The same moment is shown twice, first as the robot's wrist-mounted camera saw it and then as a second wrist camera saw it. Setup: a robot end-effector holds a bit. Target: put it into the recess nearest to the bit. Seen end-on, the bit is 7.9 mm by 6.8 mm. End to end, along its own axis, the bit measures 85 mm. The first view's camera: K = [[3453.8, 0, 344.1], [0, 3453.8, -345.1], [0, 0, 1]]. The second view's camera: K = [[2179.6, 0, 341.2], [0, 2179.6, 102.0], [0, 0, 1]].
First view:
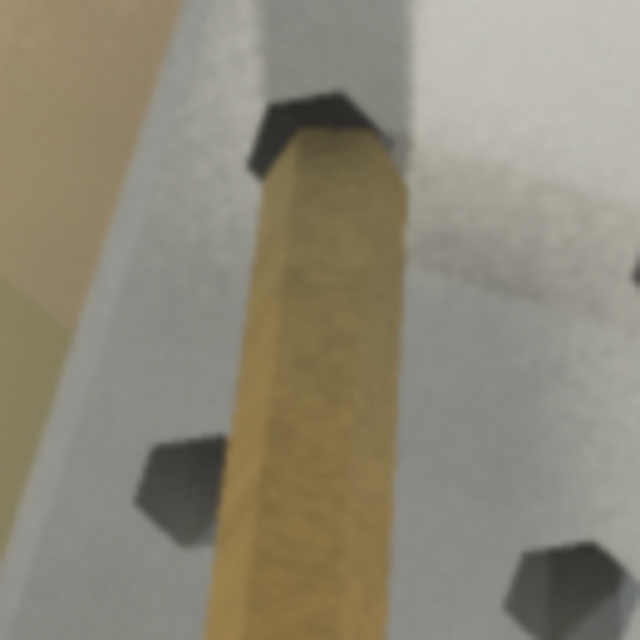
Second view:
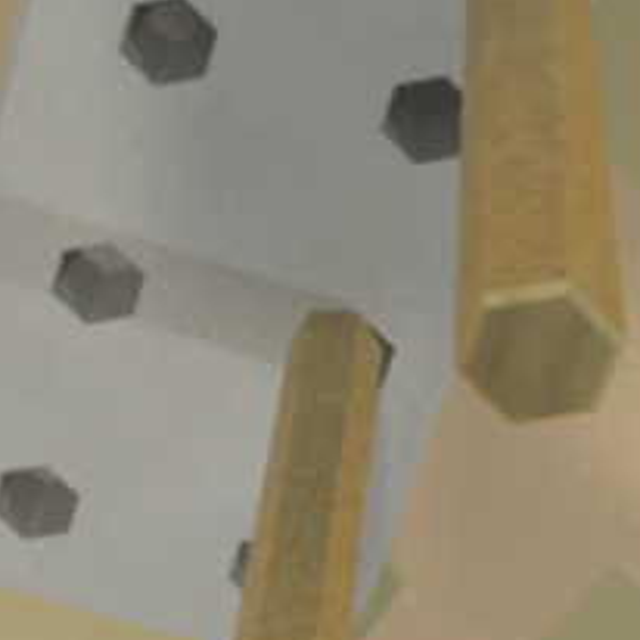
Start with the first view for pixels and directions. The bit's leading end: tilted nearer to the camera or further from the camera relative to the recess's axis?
Further

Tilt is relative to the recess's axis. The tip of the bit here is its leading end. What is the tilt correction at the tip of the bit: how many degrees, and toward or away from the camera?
2° toward the camera

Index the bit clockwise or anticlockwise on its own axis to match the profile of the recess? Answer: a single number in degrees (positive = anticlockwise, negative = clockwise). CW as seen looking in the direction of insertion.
14

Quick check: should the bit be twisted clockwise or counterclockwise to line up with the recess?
counterclockwise

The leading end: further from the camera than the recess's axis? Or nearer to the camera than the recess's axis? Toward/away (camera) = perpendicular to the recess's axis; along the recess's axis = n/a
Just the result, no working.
Further
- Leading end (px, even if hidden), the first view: (336,181)
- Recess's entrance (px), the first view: (319,154)
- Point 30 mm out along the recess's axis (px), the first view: (279,486)
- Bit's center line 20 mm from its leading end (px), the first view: (318,382)
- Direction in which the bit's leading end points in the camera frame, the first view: [0.04, -0.34, 0.94]
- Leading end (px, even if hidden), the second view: (336,343)
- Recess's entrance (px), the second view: (347,357)
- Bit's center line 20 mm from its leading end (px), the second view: (315,482)
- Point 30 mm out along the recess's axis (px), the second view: (321,568)
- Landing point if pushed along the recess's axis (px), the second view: (336,341)
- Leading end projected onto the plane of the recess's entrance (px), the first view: (336,179)
